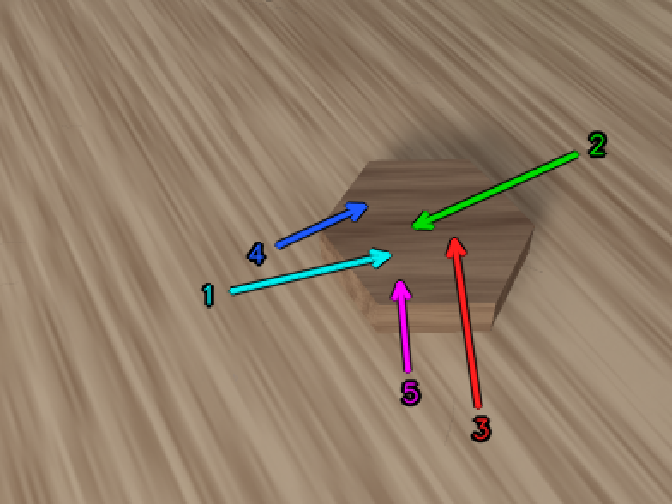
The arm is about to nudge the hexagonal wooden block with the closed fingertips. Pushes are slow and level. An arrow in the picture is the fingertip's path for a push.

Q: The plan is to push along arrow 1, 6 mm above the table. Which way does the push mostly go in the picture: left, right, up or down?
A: right

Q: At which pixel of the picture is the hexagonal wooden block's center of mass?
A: (425, 240)

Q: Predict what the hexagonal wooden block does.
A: It slides along with almost no turn.
